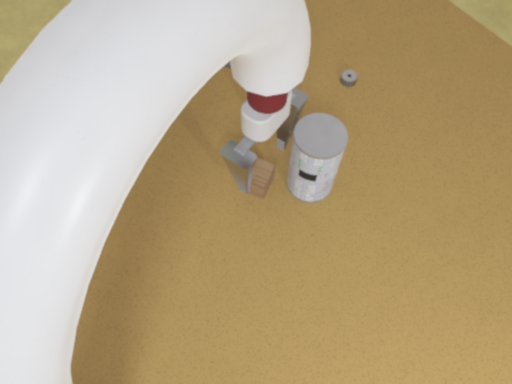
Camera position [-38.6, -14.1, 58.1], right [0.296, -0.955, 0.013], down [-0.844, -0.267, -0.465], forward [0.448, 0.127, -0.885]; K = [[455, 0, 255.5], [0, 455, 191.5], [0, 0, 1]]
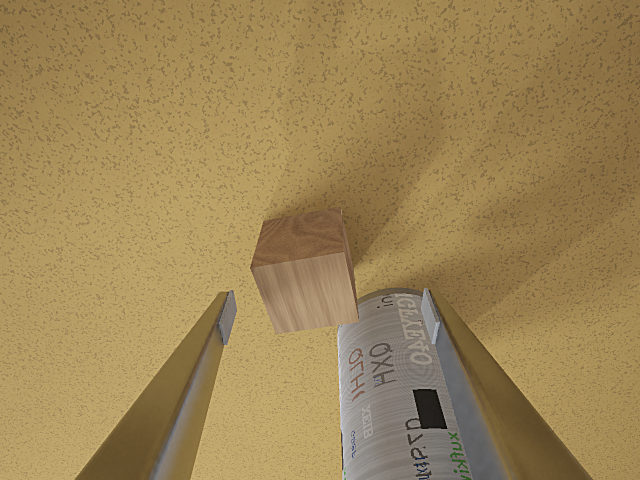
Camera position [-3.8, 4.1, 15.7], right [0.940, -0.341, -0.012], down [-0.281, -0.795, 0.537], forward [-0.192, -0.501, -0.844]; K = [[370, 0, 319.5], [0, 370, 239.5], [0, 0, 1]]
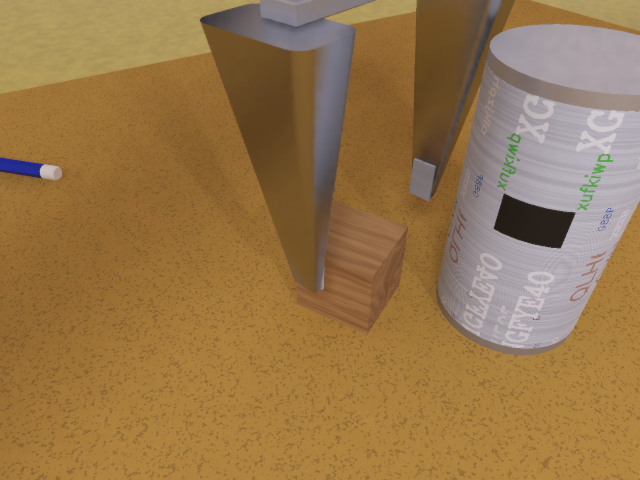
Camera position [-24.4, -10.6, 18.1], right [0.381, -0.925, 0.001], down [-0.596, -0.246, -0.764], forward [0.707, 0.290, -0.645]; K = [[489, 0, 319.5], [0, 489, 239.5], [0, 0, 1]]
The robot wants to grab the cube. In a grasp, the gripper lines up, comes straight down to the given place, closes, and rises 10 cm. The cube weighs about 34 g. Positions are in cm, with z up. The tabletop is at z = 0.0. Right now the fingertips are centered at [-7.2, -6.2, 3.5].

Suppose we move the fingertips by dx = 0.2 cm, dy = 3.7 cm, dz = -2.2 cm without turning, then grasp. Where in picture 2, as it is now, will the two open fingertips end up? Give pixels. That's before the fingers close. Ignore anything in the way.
[211, 204] and [397, 202]

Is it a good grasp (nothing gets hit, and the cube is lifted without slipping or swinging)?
No

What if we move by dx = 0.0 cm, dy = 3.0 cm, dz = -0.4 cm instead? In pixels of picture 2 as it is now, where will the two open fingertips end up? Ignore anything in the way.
[203, 239] and [404, 237]

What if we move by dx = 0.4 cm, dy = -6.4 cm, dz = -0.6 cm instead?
[298, 374] and [450, 374]

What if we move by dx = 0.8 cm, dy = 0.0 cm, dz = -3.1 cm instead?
[262, 254] and [424, 252]
